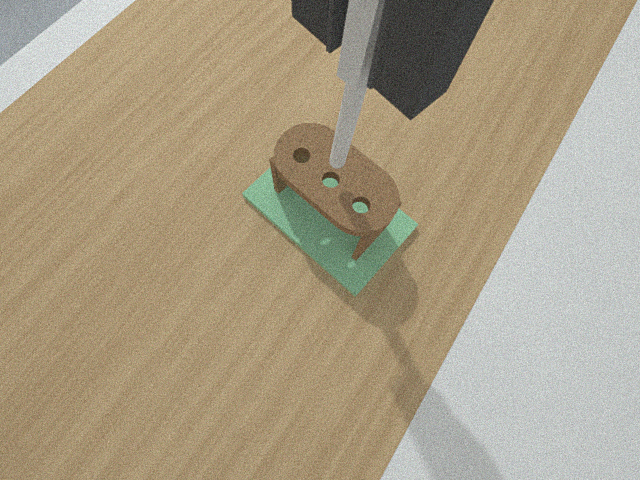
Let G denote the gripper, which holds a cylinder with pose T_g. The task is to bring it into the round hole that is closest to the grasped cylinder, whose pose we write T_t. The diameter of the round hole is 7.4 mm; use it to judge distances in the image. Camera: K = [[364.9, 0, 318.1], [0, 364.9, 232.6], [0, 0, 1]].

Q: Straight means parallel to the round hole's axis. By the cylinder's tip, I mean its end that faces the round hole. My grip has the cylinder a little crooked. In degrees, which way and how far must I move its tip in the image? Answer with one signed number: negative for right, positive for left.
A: -2°
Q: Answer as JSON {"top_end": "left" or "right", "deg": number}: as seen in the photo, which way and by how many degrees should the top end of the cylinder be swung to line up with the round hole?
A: {"top_end": "left", "deg": 2}
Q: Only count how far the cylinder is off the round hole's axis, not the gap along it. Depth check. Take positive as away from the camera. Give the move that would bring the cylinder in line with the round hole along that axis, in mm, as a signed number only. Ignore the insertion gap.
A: -1.7
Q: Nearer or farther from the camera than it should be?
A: farther
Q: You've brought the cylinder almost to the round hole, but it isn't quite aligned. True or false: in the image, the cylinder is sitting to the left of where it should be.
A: False
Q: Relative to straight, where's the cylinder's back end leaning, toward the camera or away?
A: It's leaning toward the camera.
